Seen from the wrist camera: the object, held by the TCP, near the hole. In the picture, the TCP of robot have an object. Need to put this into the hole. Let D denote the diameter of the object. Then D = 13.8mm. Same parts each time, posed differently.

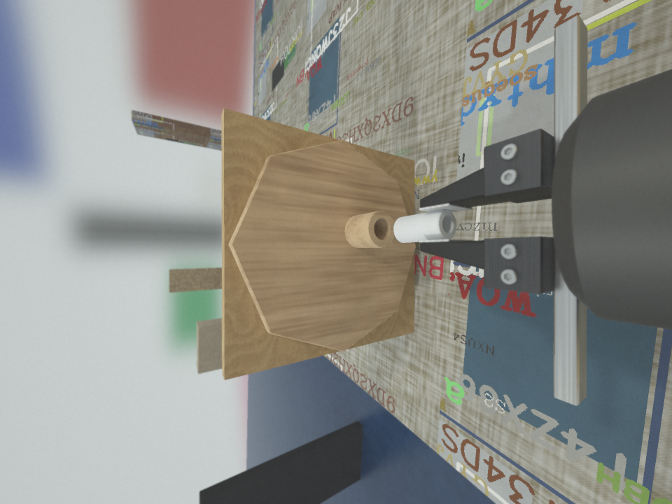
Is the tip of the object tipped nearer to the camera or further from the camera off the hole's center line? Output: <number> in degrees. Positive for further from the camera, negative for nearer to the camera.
0
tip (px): (403, 229)
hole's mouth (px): (382, 229)

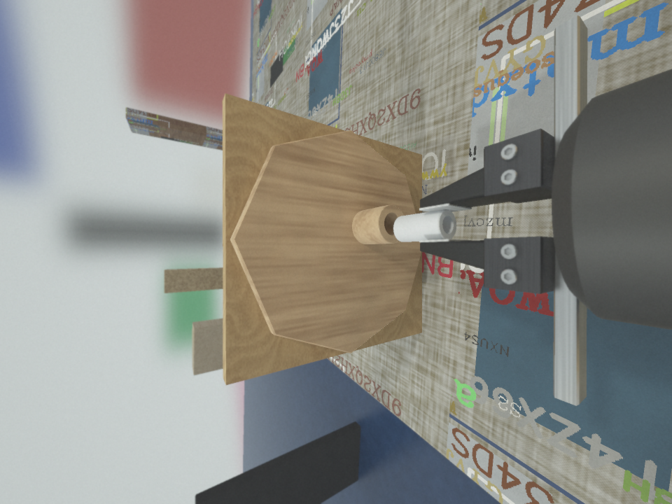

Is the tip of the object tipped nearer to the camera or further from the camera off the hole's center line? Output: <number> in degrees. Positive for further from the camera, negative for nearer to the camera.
0
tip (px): (402, 229)
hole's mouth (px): (392, 224)

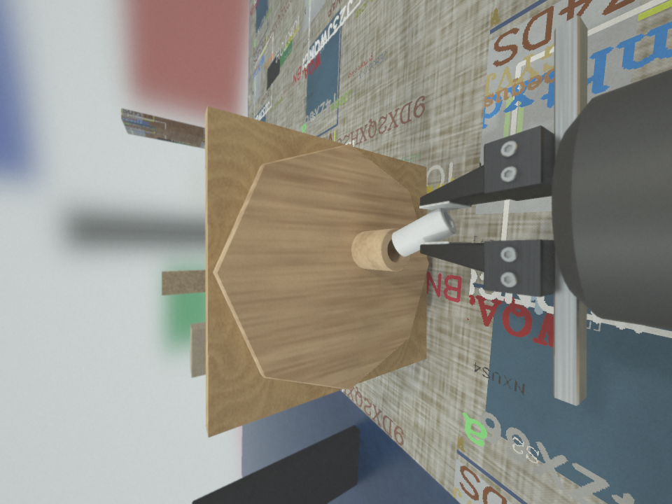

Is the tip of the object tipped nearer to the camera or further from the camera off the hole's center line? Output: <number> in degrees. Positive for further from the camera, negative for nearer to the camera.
-15
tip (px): (400, 244)
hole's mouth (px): (396, 249)

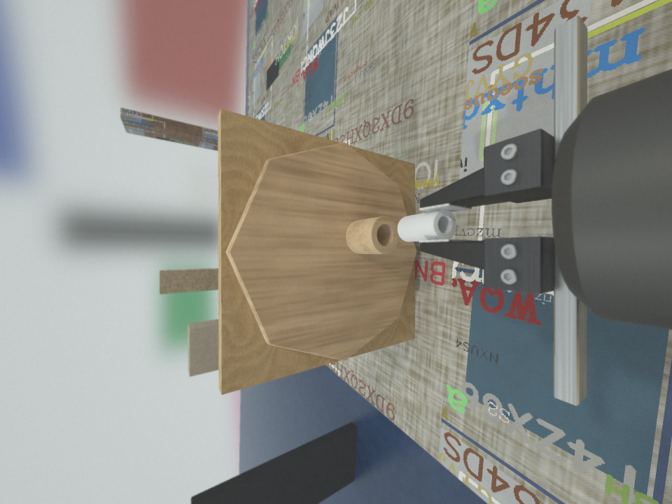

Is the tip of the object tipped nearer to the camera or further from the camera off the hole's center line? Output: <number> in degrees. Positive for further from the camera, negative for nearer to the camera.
+13
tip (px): (408, 229)
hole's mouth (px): (385, 235)
